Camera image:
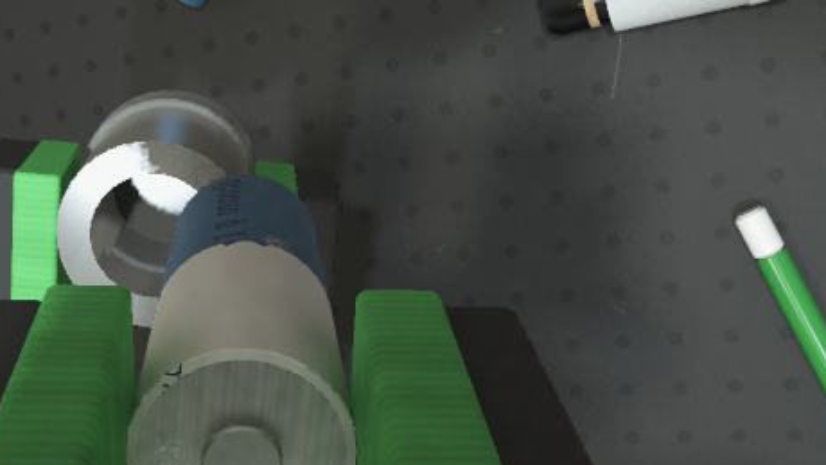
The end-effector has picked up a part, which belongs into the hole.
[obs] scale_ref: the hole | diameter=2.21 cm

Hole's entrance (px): (154, 236)
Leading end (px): (245, 242)
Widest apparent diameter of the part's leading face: 141 px
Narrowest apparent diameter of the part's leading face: 135 px
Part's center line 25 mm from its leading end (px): (244, 296)
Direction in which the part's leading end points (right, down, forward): [-0.04, -0.31, 0.95]
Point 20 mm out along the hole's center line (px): (143, 271)
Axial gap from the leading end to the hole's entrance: 27 mm
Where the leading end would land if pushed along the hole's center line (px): (246, 198)
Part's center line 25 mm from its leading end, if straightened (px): (244, 296)
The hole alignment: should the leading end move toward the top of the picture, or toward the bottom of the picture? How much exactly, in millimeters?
7 mm down
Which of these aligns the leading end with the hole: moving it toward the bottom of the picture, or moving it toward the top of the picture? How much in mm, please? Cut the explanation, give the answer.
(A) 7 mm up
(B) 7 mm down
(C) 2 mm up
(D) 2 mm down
B
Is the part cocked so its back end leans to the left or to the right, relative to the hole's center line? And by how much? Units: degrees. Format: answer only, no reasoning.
0°
